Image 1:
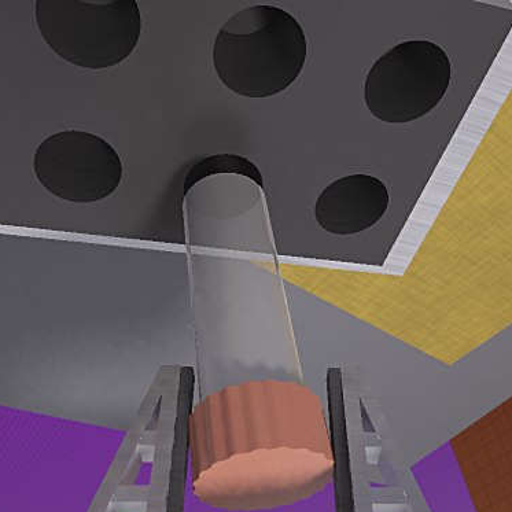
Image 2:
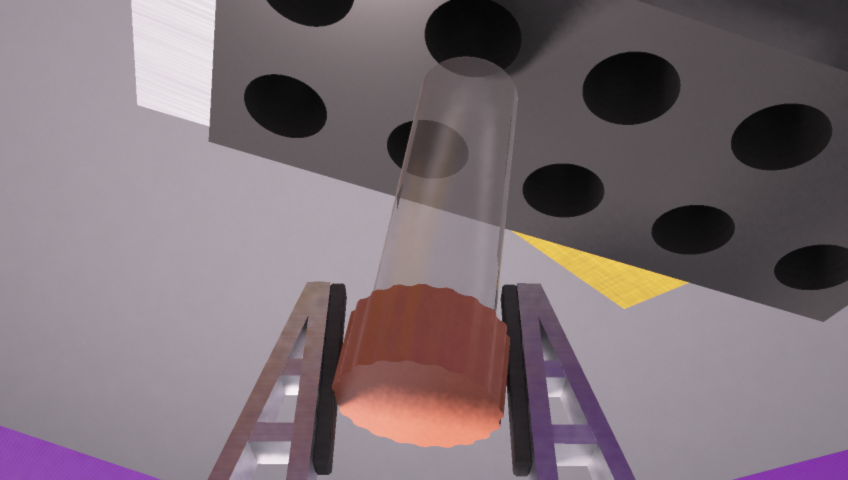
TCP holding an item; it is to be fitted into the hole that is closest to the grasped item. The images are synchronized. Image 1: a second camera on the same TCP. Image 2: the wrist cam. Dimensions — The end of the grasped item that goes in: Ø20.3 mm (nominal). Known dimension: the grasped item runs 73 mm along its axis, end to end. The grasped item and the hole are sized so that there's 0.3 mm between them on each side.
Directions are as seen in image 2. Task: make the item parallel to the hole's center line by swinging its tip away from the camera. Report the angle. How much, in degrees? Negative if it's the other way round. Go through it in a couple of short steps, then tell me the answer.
Tip at (469, 94)
50 mm back along its center line: (437, 284)
If it were straight, that would be at (435, 293)
The difference has a component of 8.9 px toward the camera
At about 3.33 px/mm, that's 8.9 / 3.33 = 2.7 mm
Its rear end leans asin(2.7 / 50) = 3° that way, so its tip points away from the camera
Answer: -3
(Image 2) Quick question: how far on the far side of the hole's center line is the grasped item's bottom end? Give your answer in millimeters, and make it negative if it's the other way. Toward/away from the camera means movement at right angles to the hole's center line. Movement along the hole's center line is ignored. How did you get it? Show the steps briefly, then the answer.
Image 2: tip at (469, 94), hole at (472, 38)
Image 1: tip at (224, 203), hole at (223, 188)
Let g be the gap along the axis, d the offset away from image 2's camera, and s the offset to the right in image 2
s ≈ 1.3 mm
In image 2 it looks 11.1 mm out along the axis: 0.61 g + 0.79 d - 0.01 s = 11.1
In image 1 it looks 3.6 mm out along the axis: 0.6 g - 0.78 d - 0.14 s = 3.6
Solving: g = 12.3 mm, d = 4.6 mm
Answer: 4.6
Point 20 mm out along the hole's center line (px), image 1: (231, 238)
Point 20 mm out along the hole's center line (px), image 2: (461, 102)
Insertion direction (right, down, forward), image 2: [0.15, -0.78, 0.60]
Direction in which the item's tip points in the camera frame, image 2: [0.14, -0.75, 0.64]
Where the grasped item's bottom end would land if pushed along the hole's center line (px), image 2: (475, 56)
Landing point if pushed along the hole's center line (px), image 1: (219, 173)
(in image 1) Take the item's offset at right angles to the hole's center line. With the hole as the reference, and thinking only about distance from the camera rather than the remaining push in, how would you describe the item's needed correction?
Further from the camera
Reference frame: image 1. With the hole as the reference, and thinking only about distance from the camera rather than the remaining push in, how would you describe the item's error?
Closer to the camera than the target
